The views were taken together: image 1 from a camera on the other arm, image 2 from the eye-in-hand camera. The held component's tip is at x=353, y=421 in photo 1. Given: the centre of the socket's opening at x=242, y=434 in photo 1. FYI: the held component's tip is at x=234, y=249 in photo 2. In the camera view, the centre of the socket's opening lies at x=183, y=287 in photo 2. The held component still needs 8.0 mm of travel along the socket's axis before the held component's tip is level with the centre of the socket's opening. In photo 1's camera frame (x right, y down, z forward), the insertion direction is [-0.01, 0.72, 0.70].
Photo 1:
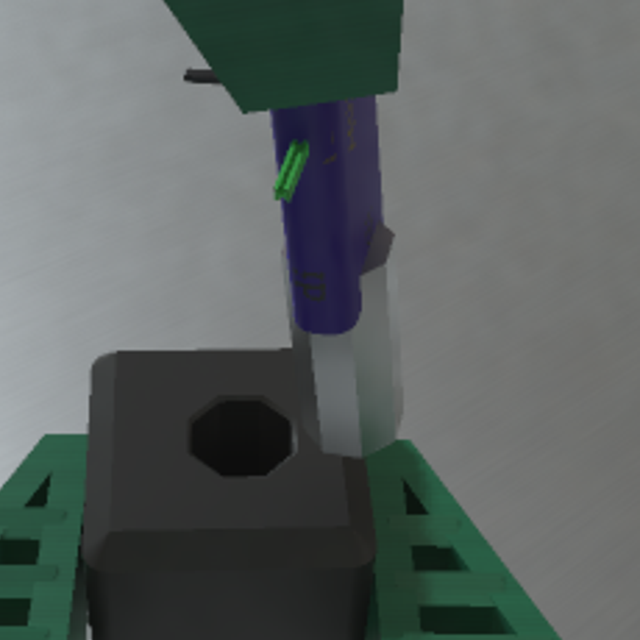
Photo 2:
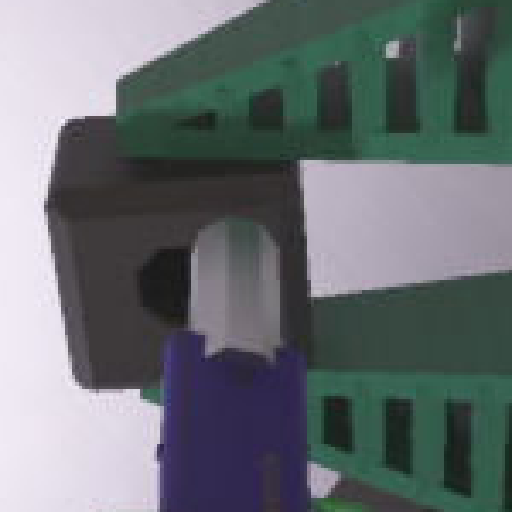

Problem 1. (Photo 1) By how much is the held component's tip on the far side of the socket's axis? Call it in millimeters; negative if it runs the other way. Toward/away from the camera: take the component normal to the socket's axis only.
-5.0
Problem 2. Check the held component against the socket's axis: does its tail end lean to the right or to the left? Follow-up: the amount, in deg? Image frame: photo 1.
7° left
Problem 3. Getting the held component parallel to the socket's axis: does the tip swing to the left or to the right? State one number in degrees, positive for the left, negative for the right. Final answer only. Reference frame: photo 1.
7
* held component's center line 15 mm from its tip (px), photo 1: x=341, y=282
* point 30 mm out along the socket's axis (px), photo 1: x=248, y=154
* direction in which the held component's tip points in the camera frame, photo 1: [0.12, 0.71, 0.69]
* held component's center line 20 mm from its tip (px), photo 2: x=234, y=392
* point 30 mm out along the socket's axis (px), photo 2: x=172, y=468
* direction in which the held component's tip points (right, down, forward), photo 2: [-0.03, -0.66, 0.75]
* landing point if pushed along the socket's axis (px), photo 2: x=235, y=208
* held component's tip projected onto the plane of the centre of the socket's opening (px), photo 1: x=346, y=486
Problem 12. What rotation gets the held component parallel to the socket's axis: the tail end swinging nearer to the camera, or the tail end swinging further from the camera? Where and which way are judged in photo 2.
nearer
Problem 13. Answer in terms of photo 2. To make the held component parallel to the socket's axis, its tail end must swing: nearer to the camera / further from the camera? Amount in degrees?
7° nearer
